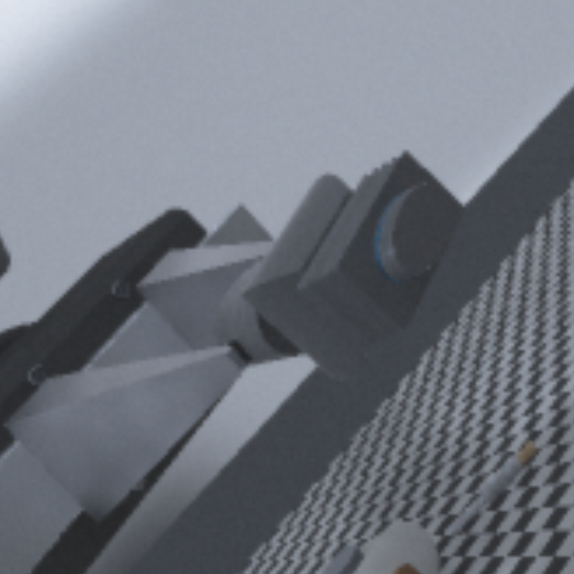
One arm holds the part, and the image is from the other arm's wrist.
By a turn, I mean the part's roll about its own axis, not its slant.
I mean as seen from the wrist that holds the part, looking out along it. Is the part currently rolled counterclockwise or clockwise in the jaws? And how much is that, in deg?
clockwise, 7°

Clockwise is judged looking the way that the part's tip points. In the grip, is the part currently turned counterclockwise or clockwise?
clockwise

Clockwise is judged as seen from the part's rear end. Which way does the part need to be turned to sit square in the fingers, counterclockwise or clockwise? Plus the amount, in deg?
counterclockwise, 7°

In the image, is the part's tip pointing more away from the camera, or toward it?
toward
